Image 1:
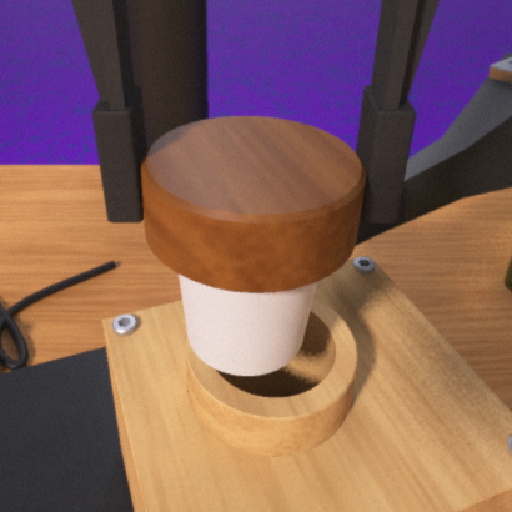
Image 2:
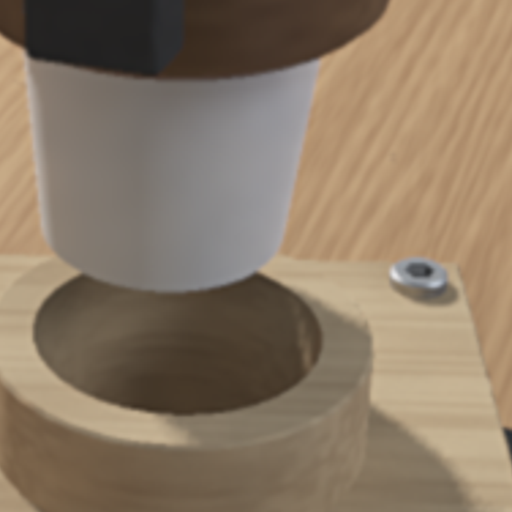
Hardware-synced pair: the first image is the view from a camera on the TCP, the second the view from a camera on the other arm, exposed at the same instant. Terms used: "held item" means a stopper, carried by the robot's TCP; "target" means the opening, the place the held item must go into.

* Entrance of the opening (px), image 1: (271, 343)
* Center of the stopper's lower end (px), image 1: (245, 330)
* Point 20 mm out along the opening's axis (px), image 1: (275, 279)
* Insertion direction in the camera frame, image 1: [-0.01, 0.86, 0.51]
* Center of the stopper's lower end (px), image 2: (161, 224)
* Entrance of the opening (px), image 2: (175, 330)
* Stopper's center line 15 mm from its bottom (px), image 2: (167, 101)
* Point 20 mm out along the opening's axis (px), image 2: (179, 165)
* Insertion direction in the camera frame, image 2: [0.08, 0.86, 0.50]
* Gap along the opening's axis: 0.009 m
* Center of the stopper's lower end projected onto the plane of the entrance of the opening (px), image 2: (159, 292)
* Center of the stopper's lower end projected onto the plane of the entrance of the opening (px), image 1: (244, 357)
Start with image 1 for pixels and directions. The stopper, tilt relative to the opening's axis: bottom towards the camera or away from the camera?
Towards
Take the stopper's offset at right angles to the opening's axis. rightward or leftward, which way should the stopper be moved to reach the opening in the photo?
rightward
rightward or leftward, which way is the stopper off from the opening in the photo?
leftward
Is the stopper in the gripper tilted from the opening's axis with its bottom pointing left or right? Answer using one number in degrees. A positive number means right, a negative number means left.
-1
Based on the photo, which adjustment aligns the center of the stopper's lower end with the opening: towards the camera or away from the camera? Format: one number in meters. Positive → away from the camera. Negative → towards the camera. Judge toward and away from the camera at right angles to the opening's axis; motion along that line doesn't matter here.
0.005
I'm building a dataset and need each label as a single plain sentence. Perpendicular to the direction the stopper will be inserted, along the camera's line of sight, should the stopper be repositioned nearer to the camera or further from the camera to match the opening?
It should be repositioned further from the camera.
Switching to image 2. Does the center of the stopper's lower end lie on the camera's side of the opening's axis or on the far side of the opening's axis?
Far side
